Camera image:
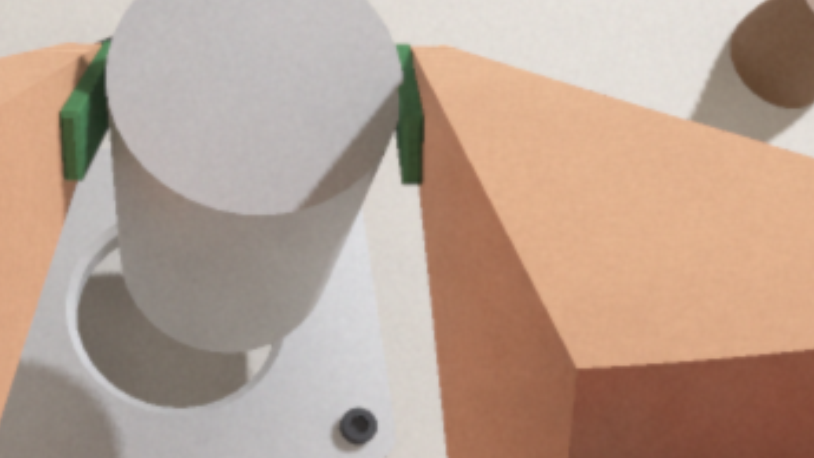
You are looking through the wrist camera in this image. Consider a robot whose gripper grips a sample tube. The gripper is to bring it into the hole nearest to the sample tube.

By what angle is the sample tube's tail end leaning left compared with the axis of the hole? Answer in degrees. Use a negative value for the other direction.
1
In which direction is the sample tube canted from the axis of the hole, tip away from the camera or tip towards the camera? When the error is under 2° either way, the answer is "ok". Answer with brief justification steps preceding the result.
If it were straight, the sample tube would be seen about 21° from end-on
It's seen about 18° from end-on
Its tail end leans 21 - 18 = 3° towards the camera, so its tip points away from the camera
Final answer: Away
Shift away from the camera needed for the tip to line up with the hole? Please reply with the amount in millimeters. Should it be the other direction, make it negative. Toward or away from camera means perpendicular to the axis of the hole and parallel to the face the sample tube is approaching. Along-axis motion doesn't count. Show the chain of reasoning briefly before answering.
Tip at [225, 253], hole at [177, 308]
Gap along the axis ≈ 24.4 mm
Pushed straight in, it lands at [212, 310]
Its miss has a component of 4.7 px away from the camera
Scale that way ≈ 6.26 px/mm
Offset = 4.7 / 6.26 = 0.8 mm
Final answer: -0.8
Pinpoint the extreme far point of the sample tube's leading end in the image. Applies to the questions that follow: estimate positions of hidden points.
[240, 169]
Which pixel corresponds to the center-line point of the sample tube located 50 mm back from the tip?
[253, 88]
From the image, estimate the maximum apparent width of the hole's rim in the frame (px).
204 px
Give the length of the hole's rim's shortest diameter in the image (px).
188 px
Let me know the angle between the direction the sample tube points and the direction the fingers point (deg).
46°
